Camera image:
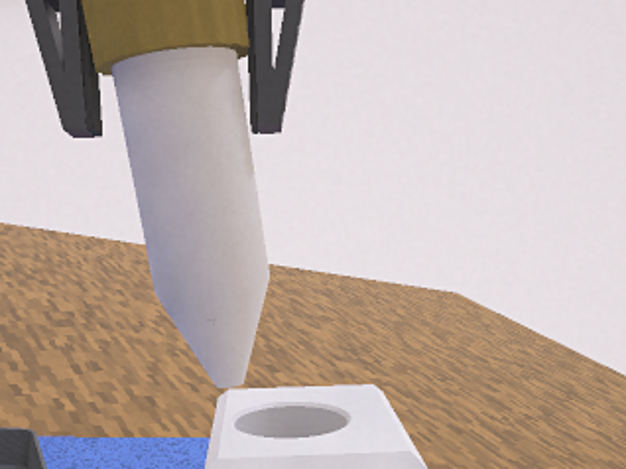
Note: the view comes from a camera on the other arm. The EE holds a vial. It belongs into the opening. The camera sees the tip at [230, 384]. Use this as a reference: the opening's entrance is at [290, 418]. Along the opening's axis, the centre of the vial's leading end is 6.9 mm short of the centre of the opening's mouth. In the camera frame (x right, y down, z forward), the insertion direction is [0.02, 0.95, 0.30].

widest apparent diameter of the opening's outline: 113 px
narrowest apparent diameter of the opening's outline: 34 px
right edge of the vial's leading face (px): [243, 382]
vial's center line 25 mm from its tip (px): [206, 244]
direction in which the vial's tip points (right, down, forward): [0.14, 0.95, 0.29]
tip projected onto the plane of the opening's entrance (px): [231, 420]
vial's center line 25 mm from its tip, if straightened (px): [222, 243]
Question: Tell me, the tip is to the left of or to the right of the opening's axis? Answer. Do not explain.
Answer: left
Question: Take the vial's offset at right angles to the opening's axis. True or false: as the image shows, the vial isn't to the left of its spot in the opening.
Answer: False
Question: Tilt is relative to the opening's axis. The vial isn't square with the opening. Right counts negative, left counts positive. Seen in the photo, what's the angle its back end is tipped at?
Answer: 7°
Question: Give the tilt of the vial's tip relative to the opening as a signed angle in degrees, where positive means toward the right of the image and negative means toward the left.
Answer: +7°
